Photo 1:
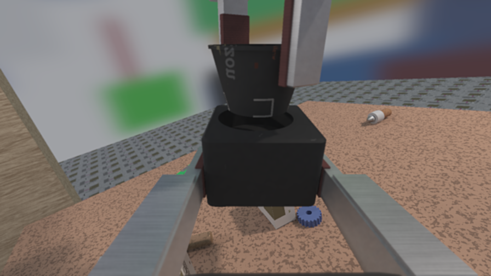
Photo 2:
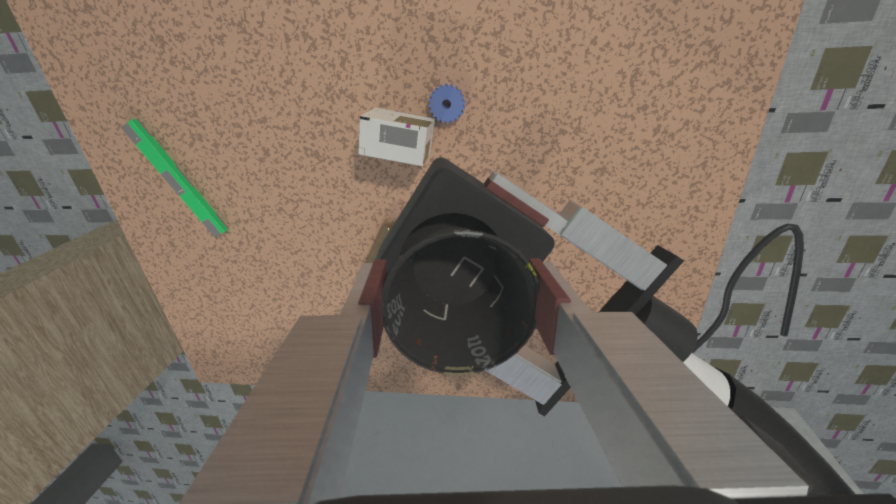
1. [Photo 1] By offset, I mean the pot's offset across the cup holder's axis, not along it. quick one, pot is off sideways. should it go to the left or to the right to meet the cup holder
to the left
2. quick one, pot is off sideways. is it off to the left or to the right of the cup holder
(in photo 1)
to the right
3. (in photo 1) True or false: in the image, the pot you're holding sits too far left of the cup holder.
False
